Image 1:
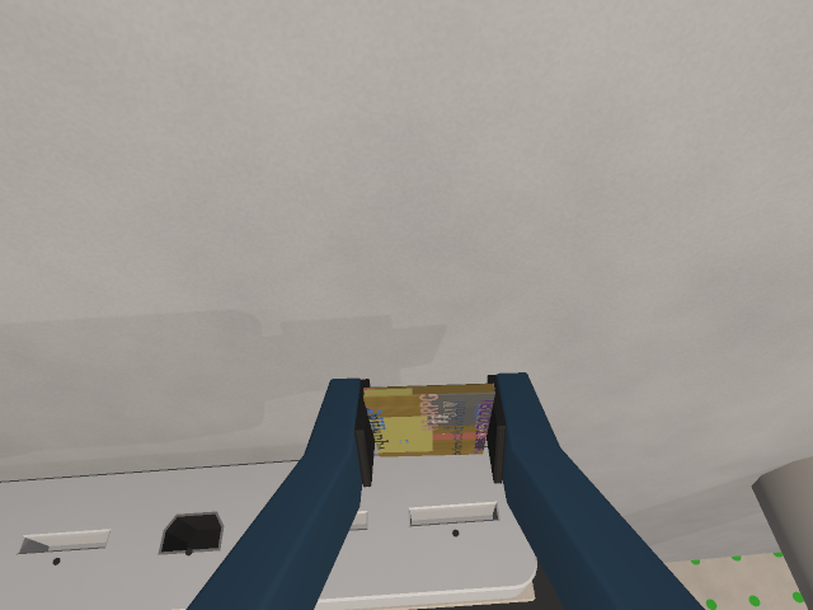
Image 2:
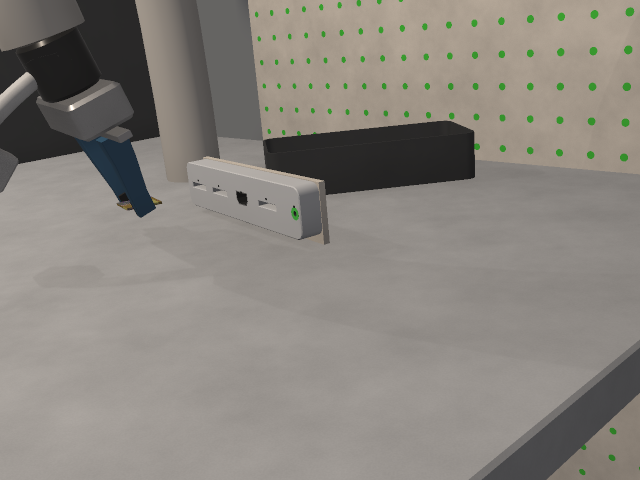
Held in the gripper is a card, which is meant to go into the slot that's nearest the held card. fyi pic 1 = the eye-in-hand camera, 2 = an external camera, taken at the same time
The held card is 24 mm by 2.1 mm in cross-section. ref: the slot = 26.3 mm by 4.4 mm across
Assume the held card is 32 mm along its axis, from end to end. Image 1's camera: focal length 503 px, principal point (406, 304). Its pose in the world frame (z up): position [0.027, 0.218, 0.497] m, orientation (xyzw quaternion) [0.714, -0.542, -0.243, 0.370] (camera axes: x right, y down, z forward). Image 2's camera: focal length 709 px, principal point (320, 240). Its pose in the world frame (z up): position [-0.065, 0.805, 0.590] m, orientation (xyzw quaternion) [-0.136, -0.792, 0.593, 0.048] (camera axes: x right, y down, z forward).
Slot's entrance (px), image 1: (453, 513)
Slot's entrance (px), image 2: (199, 186)
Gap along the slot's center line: 45 mm
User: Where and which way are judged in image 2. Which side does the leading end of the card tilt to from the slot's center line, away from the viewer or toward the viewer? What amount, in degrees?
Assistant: 0.3° away
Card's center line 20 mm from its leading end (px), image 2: (135, 204)
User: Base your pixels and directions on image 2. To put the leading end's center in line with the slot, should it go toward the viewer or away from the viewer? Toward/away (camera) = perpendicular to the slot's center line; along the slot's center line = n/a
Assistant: Away
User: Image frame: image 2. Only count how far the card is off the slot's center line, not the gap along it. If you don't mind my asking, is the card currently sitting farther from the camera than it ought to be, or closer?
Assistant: closer
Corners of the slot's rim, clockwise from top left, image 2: (192, 182), (205, 185), (206, 190), (193, 186)
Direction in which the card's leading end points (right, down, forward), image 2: [0.81, -0.22, 0.55]
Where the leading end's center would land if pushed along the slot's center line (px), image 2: (202, 189)
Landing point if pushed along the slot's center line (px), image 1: (433, 506)
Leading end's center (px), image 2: (156, 199)
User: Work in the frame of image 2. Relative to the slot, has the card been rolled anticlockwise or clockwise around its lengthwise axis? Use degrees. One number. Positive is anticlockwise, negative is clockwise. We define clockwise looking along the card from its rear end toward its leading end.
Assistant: -2.6
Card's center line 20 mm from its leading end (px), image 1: (429, 416)
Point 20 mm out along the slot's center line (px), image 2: (179, 190)
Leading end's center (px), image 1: (430, 451)
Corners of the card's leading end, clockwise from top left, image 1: (379, 448), (481, 445), (482, 454), (379, 457)
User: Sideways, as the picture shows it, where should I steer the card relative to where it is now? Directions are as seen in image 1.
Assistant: Further right
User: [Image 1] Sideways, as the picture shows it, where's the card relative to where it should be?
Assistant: Too far left
